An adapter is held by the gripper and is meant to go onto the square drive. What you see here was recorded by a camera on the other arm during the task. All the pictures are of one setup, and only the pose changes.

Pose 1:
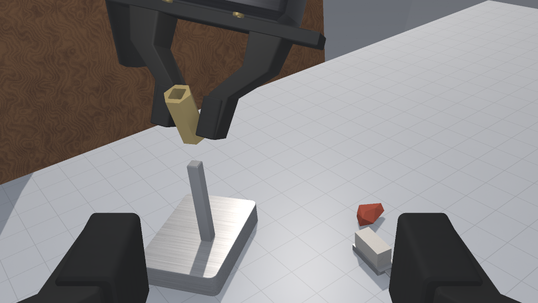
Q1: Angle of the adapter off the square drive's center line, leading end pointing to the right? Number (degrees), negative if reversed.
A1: 9
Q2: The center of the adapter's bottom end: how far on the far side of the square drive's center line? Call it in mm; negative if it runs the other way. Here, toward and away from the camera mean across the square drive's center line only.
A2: -7.7
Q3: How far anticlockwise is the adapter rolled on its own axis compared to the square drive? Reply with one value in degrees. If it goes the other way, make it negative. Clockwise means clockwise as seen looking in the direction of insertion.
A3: 0
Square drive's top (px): (194, 163)
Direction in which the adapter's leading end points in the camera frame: [0.18, 0.66, 0.73]

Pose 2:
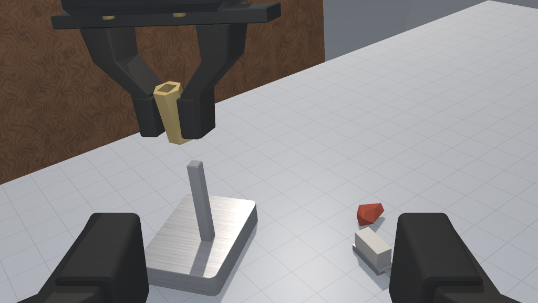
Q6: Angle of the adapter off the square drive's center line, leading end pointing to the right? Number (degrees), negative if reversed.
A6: 5
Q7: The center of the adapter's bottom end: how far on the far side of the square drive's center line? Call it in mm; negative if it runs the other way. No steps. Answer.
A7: -6.8
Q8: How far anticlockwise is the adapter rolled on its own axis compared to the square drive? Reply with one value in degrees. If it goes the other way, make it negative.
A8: -13
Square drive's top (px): (194, 163)
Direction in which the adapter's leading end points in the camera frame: [0.16, 0.80, 0.58]

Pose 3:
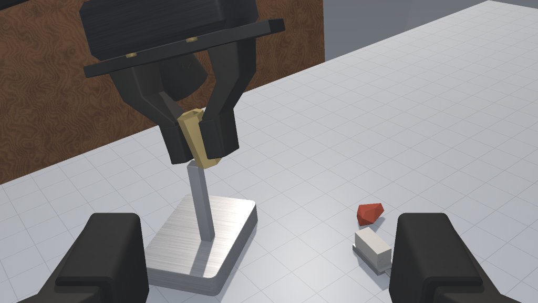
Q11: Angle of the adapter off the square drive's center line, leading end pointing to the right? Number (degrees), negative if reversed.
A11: 12
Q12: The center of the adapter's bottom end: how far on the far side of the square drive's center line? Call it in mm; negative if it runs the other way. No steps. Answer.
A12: -5.2
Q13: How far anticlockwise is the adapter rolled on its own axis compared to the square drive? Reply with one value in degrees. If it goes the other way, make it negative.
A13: -32
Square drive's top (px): (194, 163)
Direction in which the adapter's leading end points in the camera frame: [0.31, 0.86, 0.41]

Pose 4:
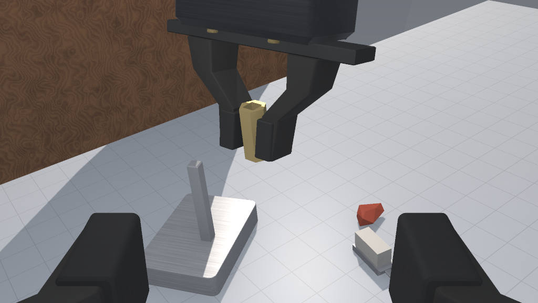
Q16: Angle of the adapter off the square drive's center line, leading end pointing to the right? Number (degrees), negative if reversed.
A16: 0
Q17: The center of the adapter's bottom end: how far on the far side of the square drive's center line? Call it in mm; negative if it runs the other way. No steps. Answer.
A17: -11.3
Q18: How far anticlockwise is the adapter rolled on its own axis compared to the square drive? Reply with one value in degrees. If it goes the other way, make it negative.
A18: -21
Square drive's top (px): (194, 163)
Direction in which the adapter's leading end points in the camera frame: [0.08, 0.86, 0.51]

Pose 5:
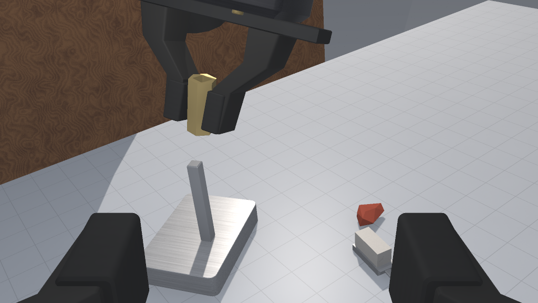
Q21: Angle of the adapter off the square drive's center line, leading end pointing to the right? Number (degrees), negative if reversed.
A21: -10
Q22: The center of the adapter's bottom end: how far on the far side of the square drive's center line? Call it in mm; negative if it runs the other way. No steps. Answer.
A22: -2.0
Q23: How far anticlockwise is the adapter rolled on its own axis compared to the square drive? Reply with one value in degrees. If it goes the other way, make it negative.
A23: -25
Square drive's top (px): (194, 163)
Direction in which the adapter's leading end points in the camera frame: [-0.10, 0.87, 0.49]

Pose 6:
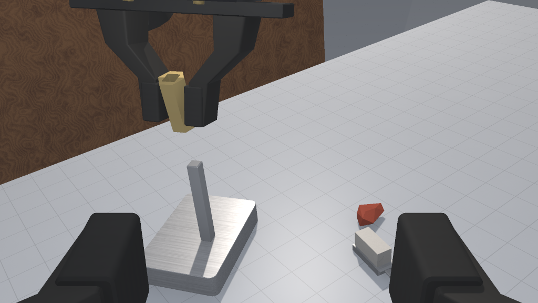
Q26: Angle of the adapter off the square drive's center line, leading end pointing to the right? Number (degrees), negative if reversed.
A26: 4
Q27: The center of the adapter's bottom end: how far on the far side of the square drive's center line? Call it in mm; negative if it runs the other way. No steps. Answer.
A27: 0.6
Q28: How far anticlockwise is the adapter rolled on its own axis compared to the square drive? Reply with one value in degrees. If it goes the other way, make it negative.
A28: 0
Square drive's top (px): (194, 163)
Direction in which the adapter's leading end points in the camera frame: [0.13, 0.78, 0.62]

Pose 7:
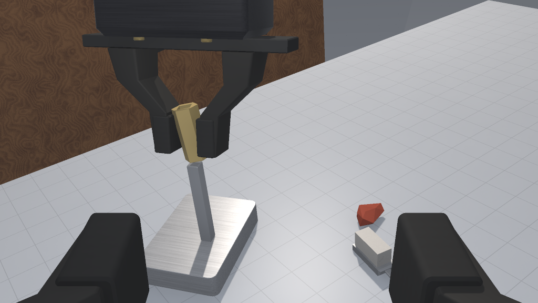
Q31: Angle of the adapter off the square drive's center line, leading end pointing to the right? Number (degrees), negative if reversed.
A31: 5
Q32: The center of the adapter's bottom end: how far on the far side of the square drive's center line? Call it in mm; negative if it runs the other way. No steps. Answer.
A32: -2.2
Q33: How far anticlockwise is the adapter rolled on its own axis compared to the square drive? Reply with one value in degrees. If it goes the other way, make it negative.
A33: 17
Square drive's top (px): (194, 163)
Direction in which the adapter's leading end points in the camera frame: [0.20, 0.92, 0.35]

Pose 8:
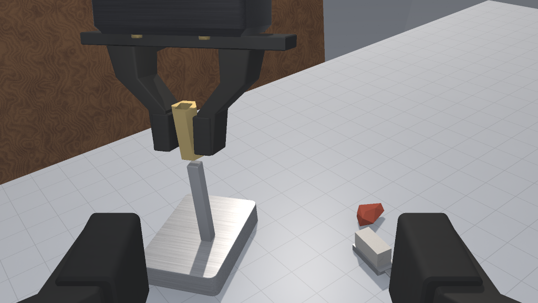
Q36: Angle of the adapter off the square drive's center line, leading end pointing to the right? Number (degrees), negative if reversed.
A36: 0
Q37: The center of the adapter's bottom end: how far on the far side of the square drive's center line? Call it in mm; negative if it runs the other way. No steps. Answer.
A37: 0.0
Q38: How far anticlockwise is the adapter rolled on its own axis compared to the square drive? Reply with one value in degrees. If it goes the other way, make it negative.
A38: 0
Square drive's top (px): (194, 163)
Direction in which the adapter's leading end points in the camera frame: [0.08, 0.86, 0.51]
